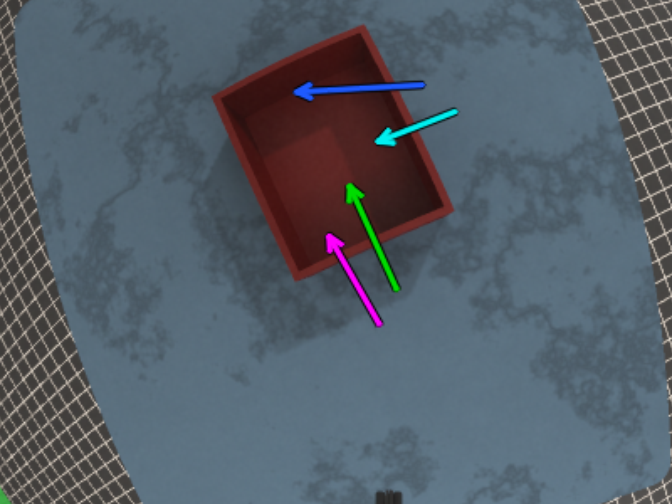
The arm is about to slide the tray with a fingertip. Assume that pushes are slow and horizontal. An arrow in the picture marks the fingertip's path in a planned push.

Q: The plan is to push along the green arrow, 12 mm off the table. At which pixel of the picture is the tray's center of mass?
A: (334, 156)

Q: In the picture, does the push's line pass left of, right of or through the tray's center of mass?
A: Through it

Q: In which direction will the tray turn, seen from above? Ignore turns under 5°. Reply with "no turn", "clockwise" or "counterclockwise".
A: no turn
